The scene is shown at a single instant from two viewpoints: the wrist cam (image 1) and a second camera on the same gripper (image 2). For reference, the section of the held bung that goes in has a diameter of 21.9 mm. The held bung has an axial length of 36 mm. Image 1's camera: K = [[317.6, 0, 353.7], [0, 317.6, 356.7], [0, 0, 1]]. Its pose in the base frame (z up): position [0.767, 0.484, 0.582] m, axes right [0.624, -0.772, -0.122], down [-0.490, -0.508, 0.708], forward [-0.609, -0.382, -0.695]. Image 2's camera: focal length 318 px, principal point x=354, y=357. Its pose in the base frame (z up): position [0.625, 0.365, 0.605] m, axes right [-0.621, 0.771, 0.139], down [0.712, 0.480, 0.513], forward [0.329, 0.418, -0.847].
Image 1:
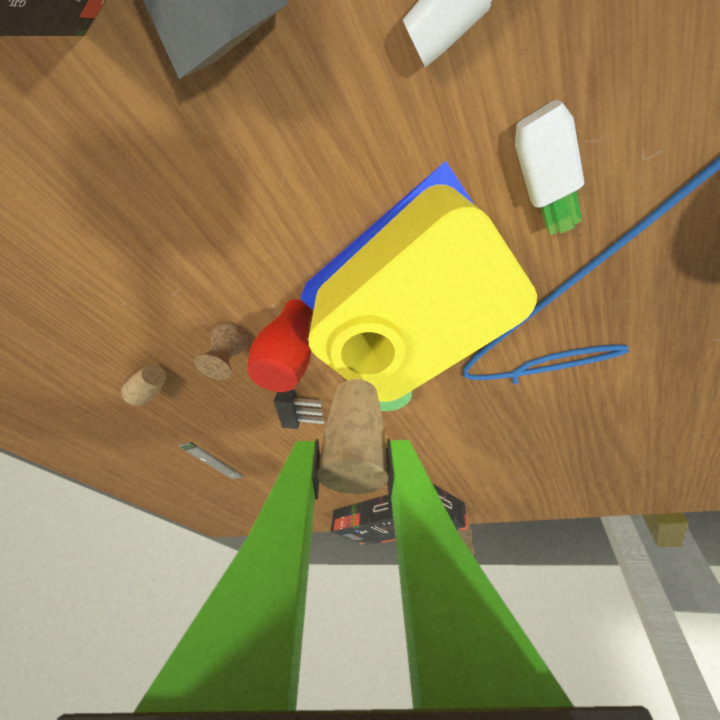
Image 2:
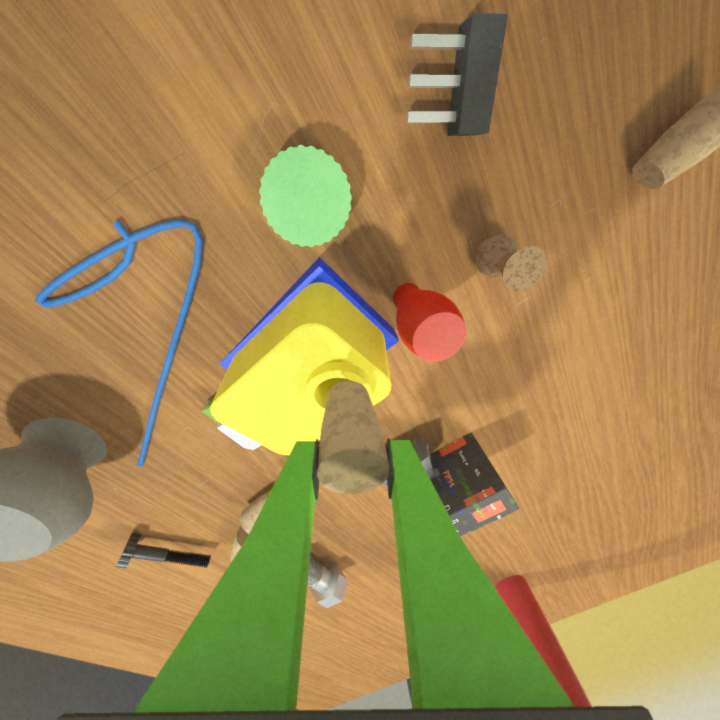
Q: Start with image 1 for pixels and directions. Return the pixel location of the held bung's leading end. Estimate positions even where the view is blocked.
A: x=356, y=393
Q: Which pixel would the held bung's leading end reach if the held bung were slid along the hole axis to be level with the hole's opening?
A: x=356, y=374
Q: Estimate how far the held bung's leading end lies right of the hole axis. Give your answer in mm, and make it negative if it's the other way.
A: -5.3
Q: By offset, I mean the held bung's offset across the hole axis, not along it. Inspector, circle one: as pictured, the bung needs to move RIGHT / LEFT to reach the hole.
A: Right
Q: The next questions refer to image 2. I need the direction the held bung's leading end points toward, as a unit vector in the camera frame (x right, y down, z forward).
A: [-0.06, -0.56, 0.82]
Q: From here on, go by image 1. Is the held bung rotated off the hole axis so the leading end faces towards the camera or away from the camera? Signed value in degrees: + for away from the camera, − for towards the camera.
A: -4
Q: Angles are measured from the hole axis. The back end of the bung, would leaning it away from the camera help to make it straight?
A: No
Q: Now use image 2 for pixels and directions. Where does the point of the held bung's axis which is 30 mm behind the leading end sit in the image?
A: x=352, y=456
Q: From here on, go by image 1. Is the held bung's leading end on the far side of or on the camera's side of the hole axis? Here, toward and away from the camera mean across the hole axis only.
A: far side
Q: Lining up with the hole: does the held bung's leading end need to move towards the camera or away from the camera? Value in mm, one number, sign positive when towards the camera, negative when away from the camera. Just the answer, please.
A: 10.9
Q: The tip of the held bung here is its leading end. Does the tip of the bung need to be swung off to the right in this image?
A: No.
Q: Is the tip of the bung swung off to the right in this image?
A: Yes.
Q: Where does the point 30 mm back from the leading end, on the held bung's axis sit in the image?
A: x=353, y=460
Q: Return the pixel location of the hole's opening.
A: x=367, y=354
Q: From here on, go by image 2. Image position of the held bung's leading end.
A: x=348, y=396
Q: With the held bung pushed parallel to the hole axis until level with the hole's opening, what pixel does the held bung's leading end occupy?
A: x=348, y=377
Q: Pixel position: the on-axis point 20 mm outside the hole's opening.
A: x=337, y=430
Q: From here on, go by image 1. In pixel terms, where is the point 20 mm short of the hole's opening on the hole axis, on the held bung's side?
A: x=370, y=387
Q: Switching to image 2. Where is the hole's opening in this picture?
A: x=338, y=395
